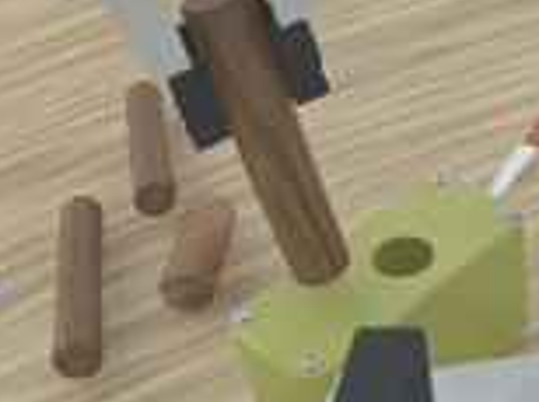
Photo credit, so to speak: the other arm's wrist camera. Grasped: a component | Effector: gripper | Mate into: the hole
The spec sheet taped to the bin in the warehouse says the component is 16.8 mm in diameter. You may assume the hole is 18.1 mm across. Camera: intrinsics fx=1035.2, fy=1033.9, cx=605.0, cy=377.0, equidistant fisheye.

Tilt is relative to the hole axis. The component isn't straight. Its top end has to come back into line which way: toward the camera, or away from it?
away
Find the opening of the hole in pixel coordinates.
[402, 256]
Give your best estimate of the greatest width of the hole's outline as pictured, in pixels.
65
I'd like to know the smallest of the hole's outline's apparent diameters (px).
40
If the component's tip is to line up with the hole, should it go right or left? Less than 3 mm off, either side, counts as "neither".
Right
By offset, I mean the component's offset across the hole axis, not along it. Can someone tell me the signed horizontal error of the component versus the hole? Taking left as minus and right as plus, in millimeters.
-22.3 mm
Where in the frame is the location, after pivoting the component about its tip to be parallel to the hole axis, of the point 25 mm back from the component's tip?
[306, 193]
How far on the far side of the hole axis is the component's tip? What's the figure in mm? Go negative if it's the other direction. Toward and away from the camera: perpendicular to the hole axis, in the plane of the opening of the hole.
-5.2
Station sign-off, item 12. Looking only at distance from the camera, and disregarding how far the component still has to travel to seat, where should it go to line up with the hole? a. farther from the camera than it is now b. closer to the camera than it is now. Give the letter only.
a
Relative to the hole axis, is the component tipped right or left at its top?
Left
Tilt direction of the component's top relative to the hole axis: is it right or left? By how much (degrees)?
8 degrees left
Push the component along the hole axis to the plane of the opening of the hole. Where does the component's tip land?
[325, 282]
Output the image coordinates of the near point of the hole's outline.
[407, 276]
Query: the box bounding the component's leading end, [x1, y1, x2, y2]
[297, 249, 347, 286]
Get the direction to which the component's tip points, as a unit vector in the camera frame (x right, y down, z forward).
[0.11, 0.63, 0.77]
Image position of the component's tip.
[322, 267]
